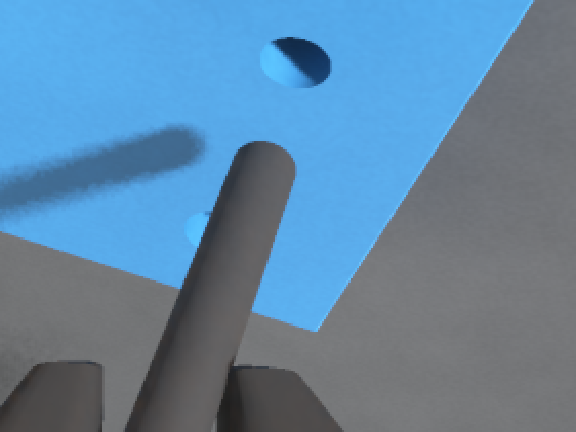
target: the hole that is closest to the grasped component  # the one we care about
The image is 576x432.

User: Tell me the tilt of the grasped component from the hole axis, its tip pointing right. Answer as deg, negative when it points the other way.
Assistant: 3

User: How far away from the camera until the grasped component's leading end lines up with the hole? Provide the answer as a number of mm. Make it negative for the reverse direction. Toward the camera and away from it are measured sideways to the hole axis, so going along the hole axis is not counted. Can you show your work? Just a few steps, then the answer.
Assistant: Tip at (264, 167), hole at (295, 63)
Gap along the axis ≈ 7.8 mm
Pushed straight in, it lands at (282, 103)
Its miss has a component of 42.4 px away from the camera
Scale that way ≈ 7.31 px/mm
Offset = 42.4 / 7.31 = 5.8 mm
=> -5.8

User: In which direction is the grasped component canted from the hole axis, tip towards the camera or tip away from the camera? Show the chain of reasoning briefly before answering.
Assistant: If it were straight, the grasped component would be seen about 53° from end-on
It's seen about 38° from end-on
Its rear end leans 53 - 38 = 15° towards the camera, so its tip points away from the camera
=> Away

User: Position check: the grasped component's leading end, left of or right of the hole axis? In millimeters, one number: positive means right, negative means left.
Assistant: -0.2
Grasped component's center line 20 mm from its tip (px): (209, 316)
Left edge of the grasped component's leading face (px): (233, 158)
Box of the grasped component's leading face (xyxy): [232, 141, 296, 193]
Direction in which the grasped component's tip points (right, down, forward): [0.32, -0.67, 0.67]
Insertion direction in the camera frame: [0.29, -0.83, 0.47]
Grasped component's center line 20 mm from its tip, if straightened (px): (212, 355)
